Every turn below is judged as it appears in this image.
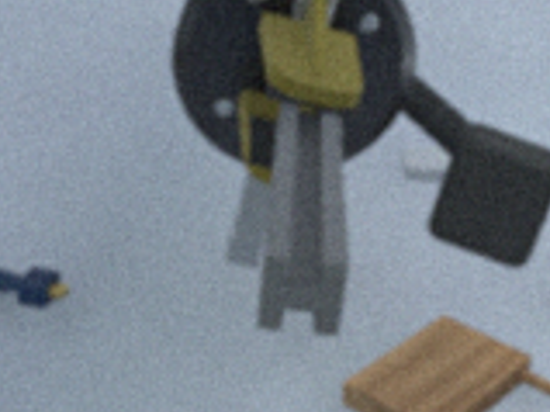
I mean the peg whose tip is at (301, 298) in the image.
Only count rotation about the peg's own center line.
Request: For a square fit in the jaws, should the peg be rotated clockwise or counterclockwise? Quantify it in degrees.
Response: clockwise, 9 degrees

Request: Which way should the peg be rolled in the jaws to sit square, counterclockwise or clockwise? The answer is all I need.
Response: clockwise
